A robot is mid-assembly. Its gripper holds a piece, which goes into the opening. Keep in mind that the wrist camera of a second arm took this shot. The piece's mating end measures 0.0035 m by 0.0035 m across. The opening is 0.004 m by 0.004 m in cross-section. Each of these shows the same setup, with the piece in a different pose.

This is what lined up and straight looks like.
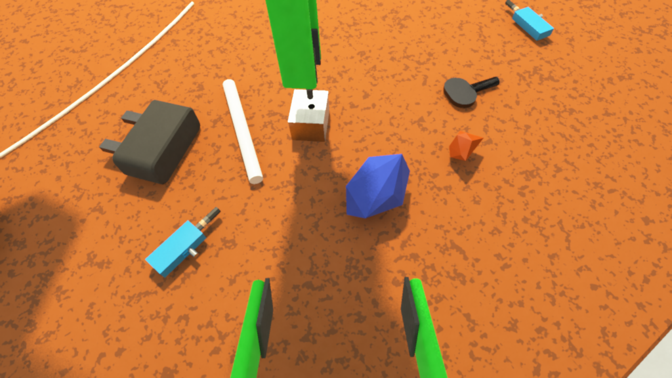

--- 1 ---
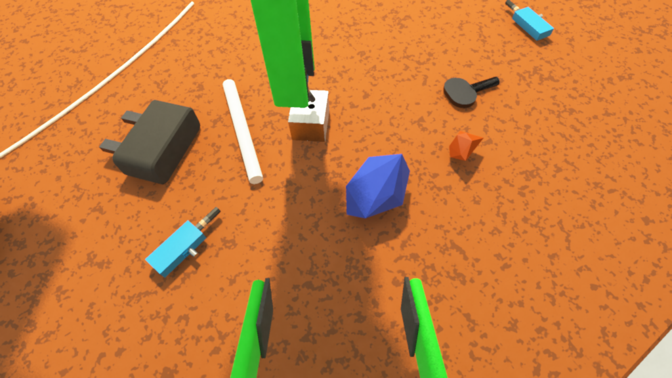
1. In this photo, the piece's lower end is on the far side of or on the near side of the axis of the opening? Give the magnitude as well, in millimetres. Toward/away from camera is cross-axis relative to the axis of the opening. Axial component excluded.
1 mm to the near side
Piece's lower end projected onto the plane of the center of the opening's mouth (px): [313, 107]
